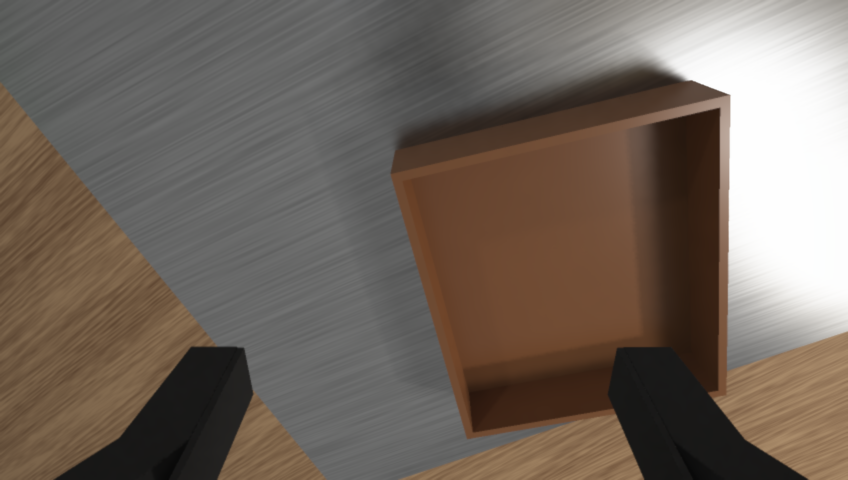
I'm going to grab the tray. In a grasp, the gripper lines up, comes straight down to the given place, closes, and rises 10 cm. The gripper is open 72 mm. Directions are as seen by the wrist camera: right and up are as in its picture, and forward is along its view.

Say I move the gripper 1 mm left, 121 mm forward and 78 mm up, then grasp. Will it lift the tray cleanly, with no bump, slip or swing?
No.

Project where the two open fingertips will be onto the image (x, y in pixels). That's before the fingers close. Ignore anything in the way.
[340, 120] and [507, 119]

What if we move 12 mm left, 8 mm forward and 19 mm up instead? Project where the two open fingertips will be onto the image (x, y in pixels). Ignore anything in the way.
[207, 274] and [544, 274]

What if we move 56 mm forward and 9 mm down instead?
[310, 355] and [545, 355]

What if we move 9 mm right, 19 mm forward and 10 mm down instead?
[315, 394] and [622, 394]

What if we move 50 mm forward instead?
[307, 328] and [550, 328]

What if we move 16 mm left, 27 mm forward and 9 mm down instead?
[222, 380] and [510, 380]

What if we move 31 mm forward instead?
[289, 340] and [567, 340]
